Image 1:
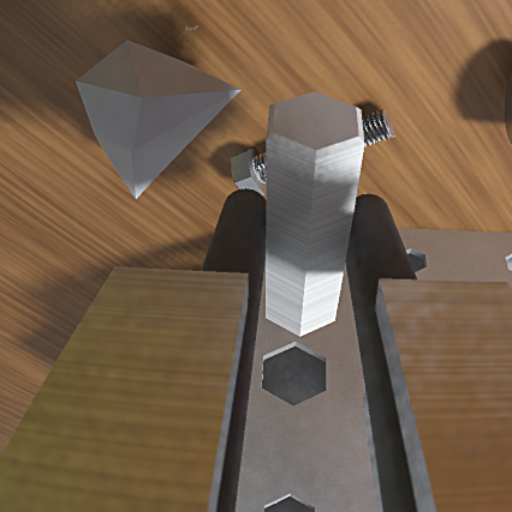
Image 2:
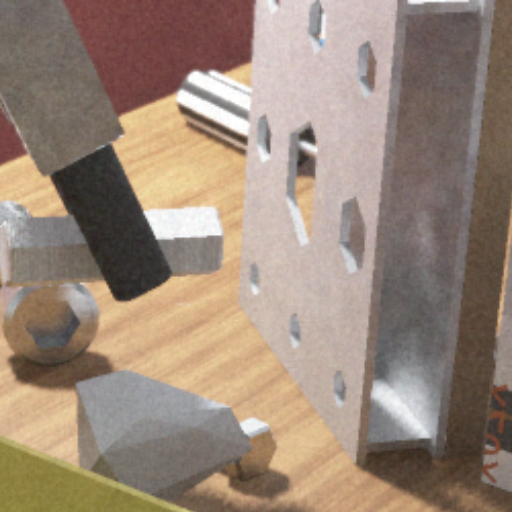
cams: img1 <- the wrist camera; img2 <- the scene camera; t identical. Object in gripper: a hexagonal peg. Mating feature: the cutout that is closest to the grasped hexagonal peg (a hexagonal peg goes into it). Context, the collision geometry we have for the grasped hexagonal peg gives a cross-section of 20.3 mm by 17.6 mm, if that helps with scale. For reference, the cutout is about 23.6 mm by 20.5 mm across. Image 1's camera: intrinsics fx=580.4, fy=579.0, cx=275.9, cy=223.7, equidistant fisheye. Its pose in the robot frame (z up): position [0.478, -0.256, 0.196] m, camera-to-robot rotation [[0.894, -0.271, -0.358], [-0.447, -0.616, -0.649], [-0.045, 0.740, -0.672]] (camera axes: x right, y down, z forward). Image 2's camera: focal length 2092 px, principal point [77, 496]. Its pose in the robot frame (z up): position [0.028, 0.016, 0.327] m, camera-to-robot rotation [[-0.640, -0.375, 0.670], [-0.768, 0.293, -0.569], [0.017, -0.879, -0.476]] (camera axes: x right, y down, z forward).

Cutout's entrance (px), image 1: [294, 372]
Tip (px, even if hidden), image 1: [300, 305]
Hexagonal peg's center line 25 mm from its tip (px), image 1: [305, 243]
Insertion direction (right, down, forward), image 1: [-0.01, 0.67, 0.74]
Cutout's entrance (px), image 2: [352, 235]
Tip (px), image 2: [215, 240]
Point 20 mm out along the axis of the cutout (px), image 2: [285, 239]
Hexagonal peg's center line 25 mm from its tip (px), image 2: [129, 246]
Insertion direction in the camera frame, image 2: [0.98, -0.09, 0.20]
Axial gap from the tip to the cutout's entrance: 0.0405 m
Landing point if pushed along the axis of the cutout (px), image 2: [352, 231]
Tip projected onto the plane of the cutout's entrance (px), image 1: [294, 376]
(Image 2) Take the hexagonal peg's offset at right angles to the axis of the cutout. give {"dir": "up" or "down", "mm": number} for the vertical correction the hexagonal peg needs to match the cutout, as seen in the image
{"dir": "down", "mm": 1.2}
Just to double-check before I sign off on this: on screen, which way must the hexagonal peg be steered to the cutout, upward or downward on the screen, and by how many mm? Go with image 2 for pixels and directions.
Downward, 1.2 mm
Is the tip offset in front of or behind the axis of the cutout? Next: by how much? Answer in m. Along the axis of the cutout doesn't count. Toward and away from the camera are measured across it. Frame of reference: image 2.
0.0004 m in front
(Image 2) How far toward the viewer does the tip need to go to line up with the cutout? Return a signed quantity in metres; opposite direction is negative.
-0.0004
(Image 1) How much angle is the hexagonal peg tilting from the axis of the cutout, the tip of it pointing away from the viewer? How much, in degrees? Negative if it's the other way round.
0
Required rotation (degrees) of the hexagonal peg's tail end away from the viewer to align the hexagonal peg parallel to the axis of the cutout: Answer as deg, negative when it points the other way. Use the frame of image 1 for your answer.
0
